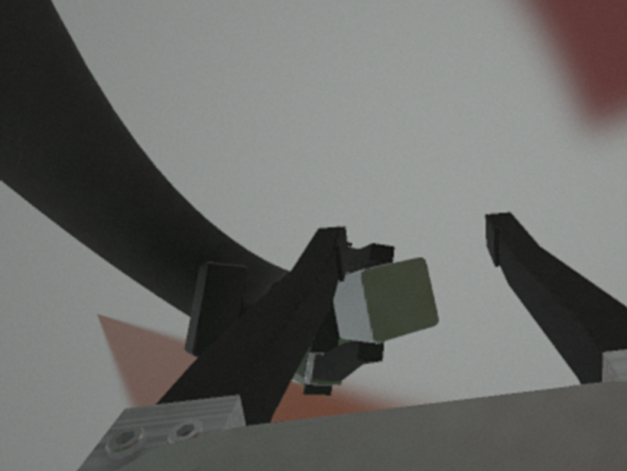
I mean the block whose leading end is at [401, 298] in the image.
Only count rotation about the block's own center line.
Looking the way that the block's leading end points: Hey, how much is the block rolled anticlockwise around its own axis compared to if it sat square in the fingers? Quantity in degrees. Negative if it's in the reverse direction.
-19.6
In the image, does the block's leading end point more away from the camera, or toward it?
toward
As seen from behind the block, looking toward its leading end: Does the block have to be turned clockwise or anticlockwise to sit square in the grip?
anticlockwise
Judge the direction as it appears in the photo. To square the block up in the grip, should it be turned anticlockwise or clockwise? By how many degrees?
19.6° clockwise
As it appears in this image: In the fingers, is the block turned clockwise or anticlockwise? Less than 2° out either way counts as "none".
anticlockwise
